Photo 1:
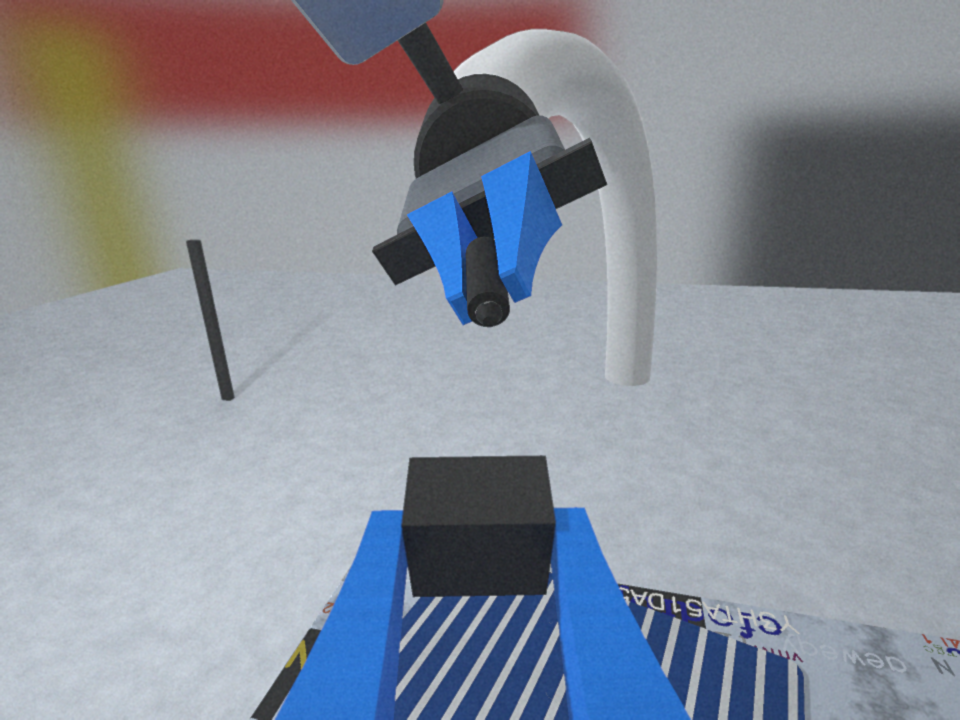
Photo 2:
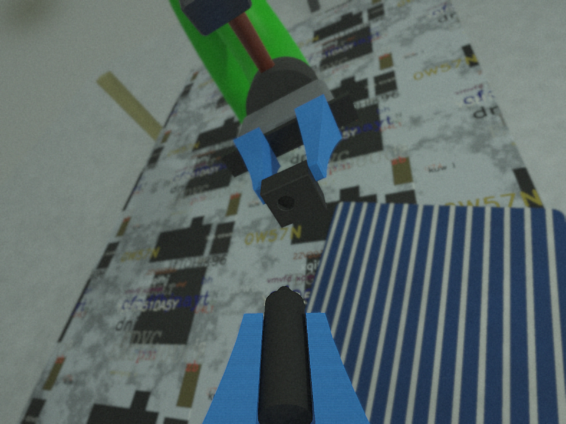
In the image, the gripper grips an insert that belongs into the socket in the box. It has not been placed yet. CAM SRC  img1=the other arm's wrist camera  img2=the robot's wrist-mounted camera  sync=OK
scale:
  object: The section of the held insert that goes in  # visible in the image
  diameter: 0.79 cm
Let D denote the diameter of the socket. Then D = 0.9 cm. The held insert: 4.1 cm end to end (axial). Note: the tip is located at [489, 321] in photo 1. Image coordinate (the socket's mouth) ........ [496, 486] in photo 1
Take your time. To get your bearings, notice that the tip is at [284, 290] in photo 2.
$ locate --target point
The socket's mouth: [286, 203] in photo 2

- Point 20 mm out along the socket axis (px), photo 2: [286, 227]
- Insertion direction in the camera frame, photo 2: [0.00, -0.57, 0.82]
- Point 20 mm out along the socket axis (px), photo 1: [492, 418]
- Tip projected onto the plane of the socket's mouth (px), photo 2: [283, 200]

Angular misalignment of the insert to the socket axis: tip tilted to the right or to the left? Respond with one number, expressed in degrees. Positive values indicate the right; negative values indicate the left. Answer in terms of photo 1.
1
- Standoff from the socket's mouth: 57.9 mm

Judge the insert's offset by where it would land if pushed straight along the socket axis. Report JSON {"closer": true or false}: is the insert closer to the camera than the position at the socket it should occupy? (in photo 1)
{"closer": true}

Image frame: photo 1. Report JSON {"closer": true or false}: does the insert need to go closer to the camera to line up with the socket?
{"closer": false}
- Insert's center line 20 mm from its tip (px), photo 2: [284, 341]
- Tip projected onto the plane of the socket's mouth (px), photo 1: [497, 479]

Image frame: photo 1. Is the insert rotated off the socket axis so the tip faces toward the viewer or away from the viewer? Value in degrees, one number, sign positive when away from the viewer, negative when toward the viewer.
3

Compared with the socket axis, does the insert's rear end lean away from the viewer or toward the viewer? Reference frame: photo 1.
Toward
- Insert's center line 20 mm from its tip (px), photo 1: [486, 285]
